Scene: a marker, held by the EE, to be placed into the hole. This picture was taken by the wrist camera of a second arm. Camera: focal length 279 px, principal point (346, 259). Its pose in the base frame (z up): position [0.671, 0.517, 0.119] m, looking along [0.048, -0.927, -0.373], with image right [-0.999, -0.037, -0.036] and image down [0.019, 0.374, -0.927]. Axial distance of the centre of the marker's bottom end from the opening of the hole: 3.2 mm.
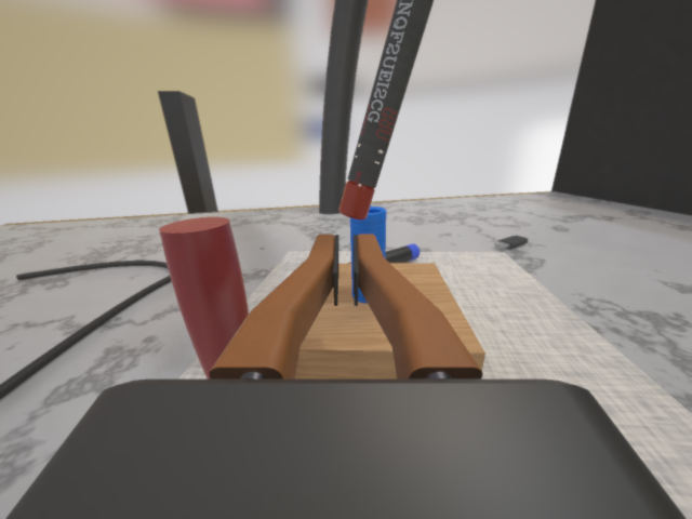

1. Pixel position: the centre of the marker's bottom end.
(352, 216)

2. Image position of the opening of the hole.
(367, 209)

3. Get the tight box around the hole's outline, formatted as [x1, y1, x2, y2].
[354, 207, 381, 212]

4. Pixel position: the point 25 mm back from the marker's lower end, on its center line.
(369, 158)

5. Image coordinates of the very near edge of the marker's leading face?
(352, 218)

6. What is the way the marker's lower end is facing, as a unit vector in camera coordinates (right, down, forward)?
[-0.27, 0.91, 0.31]

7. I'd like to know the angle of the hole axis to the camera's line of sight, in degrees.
78.1

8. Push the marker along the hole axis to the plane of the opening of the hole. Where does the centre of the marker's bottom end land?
(352, 223)

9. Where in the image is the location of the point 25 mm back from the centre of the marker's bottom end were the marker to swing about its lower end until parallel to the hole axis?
(350, 155)

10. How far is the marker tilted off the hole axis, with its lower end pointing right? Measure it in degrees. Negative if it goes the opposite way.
-17.8

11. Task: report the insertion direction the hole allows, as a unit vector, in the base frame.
[0.00, 0.00, -1.00]

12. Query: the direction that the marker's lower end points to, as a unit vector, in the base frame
[0.31, 0.07, -0.95]

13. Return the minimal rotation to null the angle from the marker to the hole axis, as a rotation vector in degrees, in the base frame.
[-4, 18, 0]

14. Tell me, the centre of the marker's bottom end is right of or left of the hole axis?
left

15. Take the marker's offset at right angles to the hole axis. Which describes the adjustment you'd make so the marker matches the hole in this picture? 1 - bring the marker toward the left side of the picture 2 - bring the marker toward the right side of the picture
2

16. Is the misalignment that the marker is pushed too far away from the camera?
No

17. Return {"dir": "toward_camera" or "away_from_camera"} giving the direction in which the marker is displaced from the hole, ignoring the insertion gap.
{"dir": "toward_camera"}

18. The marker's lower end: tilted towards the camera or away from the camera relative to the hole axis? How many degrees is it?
4.3 deg towards

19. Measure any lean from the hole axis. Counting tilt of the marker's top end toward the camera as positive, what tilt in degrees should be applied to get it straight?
4.3°
